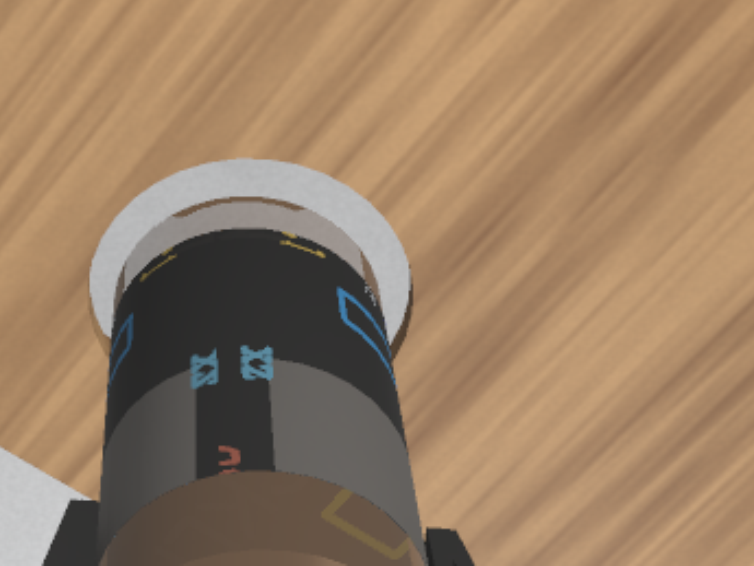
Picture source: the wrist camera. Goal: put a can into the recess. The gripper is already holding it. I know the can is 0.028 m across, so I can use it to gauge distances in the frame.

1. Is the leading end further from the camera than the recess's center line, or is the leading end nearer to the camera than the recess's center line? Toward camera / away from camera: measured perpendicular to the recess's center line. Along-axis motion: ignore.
nearer
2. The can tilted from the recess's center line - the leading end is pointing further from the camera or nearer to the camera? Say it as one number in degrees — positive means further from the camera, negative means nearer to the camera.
0
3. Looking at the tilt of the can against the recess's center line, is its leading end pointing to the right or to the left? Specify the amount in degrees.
0°
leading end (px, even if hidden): [246, 297]
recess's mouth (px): [249, 298]
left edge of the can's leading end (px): [134, 301]
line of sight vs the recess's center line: 37°
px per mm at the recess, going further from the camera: 7.8
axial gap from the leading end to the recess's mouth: 1.4 mm
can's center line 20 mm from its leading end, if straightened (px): [253, 433]
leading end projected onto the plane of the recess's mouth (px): [245, 289]
